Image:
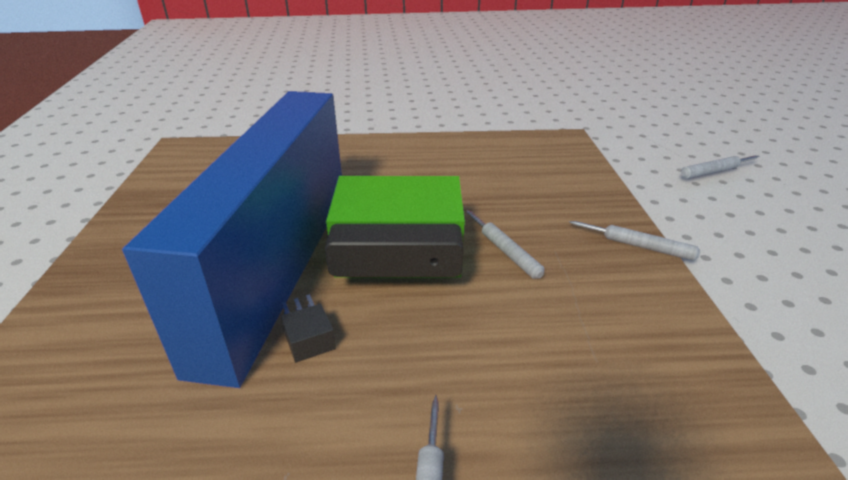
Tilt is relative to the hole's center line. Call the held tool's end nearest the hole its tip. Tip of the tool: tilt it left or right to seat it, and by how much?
Left by 5°

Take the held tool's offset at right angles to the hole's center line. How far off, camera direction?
7 mm too far from the camera.

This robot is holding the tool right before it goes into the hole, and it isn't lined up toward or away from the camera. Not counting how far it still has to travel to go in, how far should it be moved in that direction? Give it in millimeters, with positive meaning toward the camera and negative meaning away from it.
+7 mm

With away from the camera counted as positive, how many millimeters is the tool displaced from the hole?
7 mm
